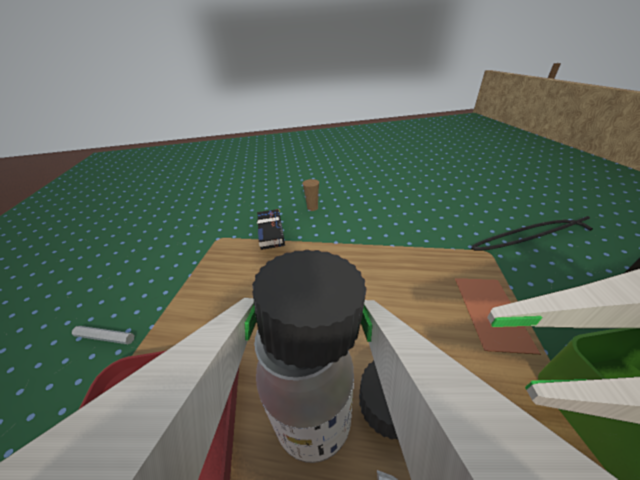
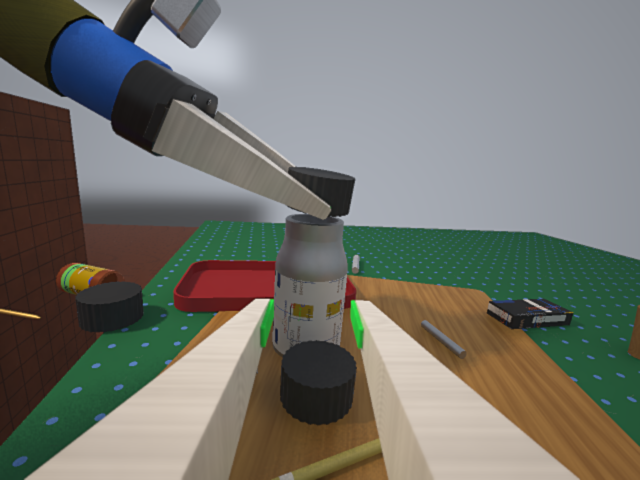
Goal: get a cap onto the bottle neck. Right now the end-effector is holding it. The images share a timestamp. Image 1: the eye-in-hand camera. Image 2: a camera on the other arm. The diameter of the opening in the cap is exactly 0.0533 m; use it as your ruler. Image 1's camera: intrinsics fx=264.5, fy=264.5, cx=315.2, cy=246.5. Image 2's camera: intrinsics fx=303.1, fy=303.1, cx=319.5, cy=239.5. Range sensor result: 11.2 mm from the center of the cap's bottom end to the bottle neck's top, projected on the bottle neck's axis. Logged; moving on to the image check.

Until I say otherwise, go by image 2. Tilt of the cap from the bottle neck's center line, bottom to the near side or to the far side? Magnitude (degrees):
far side, 5°
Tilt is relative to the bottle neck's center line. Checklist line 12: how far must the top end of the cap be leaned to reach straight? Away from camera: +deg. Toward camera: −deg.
5°
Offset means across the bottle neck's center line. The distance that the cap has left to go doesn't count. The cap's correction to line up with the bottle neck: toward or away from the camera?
Away
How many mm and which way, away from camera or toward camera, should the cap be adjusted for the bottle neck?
6.8 mm away from the camera.
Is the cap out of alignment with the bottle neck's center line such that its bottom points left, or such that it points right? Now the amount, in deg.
left, 5°
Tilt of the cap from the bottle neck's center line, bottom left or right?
left
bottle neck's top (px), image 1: (298, 334)
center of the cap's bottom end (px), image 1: (308, 321)
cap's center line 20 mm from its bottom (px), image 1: (309, 296)
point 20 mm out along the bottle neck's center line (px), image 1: (295, 313)
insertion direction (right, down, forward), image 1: [0.06, 0.78, 0.63]
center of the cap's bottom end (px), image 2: (316, 207)
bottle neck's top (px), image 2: (314, 218)
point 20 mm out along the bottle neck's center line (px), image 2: (316, 196)
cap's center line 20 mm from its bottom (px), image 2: (320, 184)
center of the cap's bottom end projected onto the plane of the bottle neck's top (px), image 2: (315, 220)
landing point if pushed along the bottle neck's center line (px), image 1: (310, 332)
